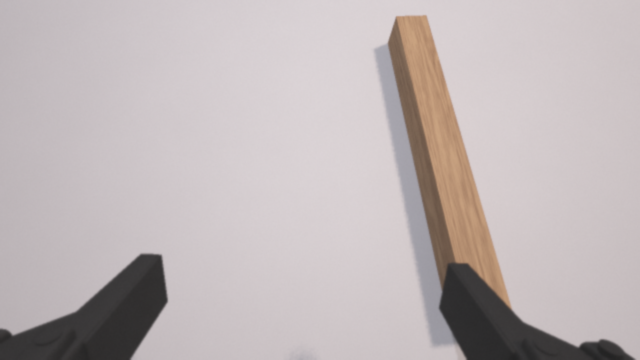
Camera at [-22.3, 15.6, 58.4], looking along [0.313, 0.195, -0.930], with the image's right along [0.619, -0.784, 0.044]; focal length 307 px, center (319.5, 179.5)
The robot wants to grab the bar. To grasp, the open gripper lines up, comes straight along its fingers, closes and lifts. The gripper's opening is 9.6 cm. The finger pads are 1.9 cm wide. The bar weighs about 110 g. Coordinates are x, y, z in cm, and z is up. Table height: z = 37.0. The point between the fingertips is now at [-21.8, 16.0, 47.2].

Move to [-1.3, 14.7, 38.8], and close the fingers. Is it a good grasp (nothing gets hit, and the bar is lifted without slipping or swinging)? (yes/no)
no

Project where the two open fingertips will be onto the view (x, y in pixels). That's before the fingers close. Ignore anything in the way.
[421, 84] and [539, 89]
